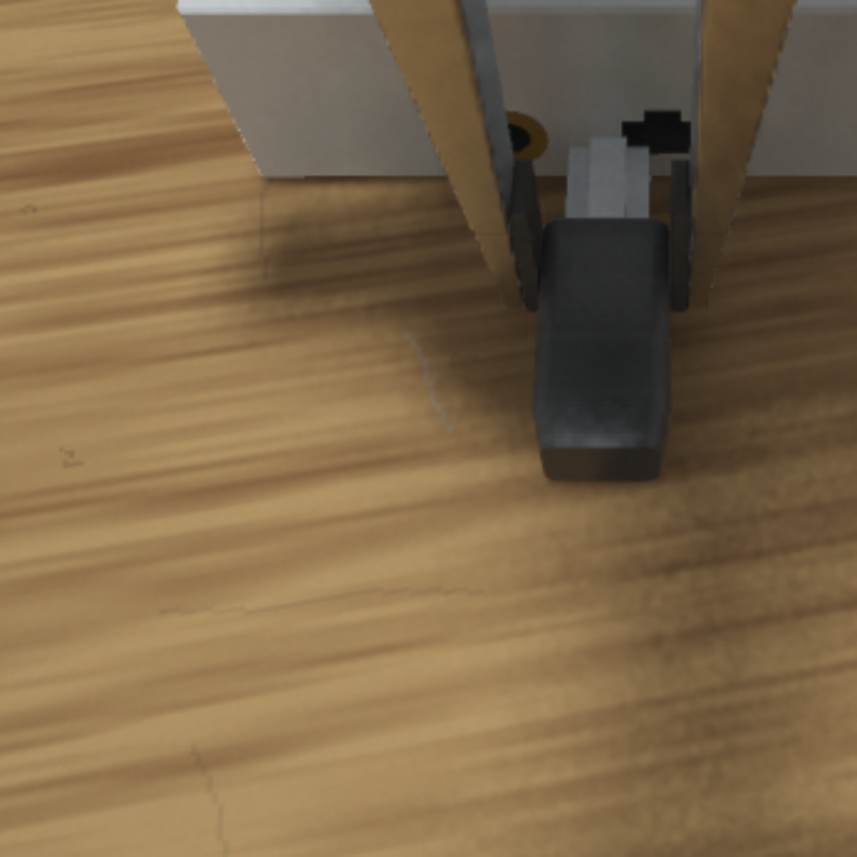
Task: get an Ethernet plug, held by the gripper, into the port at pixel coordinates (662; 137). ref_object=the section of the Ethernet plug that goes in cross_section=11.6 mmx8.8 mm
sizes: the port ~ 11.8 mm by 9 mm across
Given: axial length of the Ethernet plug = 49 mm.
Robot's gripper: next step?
Shift the Ethernet plug 7.6 mm right and 4.0 mm toward the camera. Then guide it straight in.
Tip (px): [610, 162]
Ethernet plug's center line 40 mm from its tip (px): [603, 398]
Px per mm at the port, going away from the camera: 4.8
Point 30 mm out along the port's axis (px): [663, 309]
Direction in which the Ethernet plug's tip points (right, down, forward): [0.00, -0.86, 0.50]
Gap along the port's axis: 1.2 mm
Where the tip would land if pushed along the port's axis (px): [610, 156]
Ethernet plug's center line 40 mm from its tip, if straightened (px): [603, 398]
